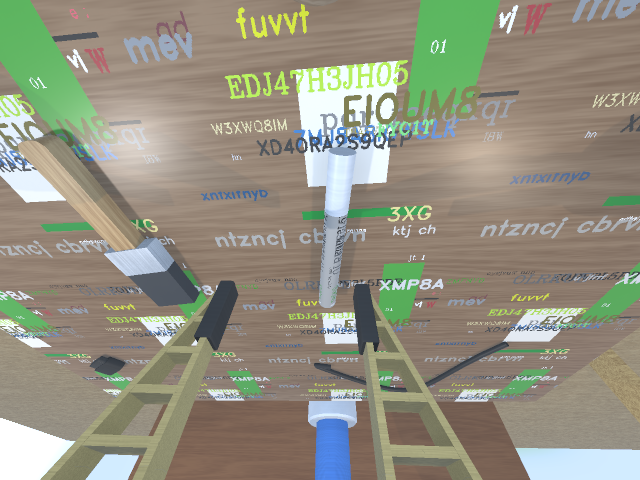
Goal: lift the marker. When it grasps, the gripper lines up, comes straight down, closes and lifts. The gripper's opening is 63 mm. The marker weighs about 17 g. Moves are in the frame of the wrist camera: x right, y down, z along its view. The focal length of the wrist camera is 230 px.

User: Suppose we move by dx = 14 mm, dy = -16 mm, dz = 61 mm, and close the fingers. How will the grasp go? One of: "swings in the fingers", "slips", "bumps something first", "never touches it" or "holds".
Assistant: holds
